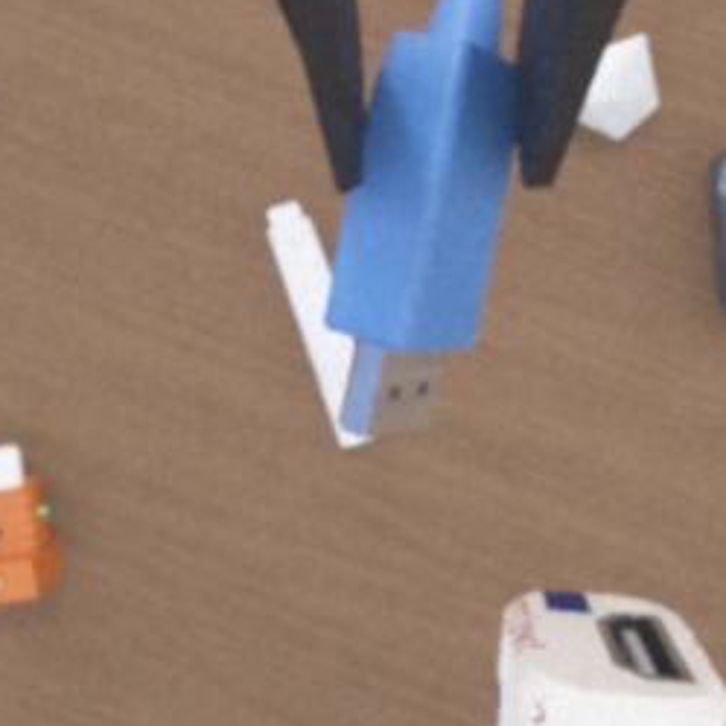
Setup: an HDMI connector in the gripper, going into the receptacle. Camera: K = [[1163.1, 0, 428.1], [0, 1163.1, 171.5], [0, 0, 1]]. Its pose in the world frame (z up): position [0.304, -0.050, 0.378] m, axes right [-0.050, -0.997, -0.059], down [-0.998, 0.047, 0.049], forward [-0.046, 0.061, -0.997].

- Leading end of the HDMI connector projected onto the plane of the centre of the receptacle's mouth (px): (363, 611)
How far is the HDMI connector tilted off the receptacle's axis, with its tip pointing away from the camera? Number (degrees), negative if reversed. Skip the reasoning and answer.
-1
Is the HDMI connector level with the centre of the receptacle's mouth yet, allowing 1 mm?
No
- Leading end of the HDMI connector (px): (380, 426)
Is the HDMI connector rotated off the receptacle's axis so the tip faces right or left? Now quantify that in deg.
Left, 7°
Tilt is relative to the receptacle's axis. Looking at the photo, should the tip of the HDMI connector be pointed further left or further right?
It should be pointed further right.
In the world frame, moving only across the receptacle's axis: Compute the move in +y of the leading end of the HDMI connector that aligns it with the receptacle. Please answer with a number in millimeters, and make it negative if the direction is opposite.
-27
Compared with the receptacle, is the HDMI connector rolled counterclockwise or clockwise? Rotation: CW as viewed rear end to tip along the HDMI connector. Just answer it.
Clockwise
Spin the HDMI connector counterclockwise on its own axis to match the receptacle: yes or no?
Yes
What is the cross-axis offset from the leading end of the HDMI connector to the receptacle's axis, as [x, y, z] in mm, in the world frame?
[-3.8, -27.2, 0.5]
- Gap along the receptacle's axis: 18 mm
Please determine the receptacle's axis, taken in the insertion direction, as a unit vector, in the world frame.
[-0.99, 0.14, 0.06]
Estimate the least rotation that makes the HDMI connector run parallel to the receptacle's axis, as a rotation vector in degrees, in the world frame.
[0, -1, 7]
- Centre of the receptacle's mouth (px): (640, 644)
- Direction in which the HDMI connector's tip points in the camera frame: [-0.21, 0.98, -0.02]
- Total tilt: 7°
